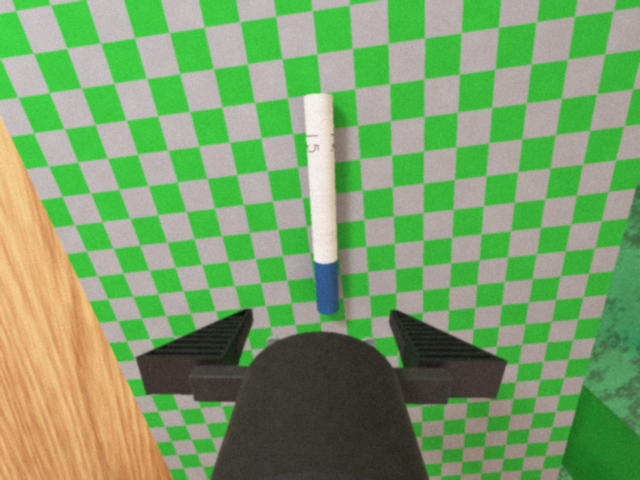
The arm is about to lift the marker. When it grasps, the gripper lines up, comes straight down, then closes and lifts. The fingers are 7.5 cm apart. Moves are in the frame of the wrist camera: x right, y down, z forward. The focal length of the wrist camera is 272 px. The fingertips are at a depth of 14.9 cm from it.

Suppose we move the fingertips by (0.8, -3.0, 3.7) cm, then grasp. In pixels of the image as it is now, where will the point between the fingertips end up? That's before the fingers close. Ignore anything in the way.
(332, 257)

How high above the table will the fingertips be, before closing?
0.8 cm

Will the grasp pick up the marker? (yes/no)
yes
